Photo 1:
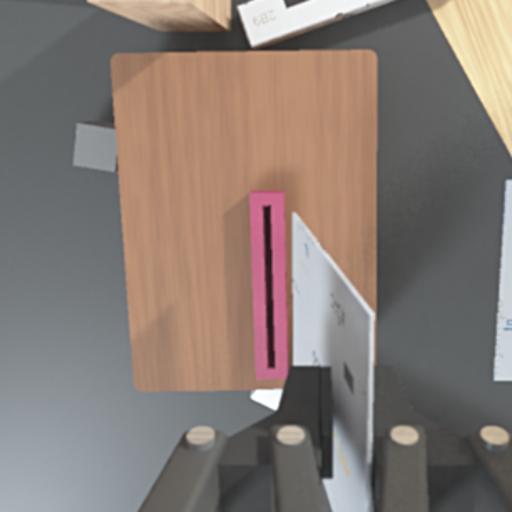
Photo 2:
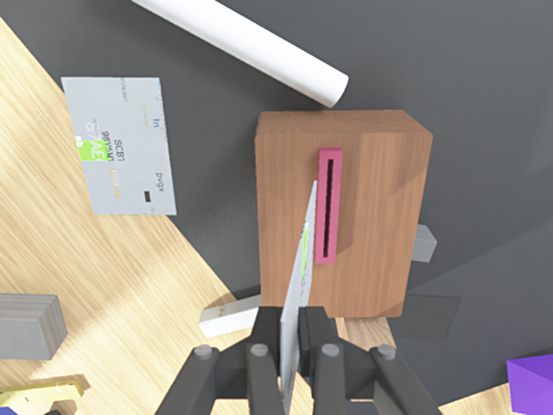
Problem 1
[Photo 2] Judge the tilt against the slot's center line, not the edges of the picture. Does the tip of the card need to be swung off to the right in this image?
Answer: No.

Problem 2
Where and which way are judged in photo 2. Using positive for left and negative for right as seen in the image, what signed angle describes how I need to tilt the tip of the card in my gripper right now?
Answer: 10°

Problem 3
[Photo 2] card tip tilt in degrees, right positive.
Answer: 10

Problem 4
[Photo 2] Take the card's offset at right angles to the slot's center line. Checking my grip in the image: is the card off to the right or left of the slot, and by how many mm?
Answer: Left, 9.3 mm
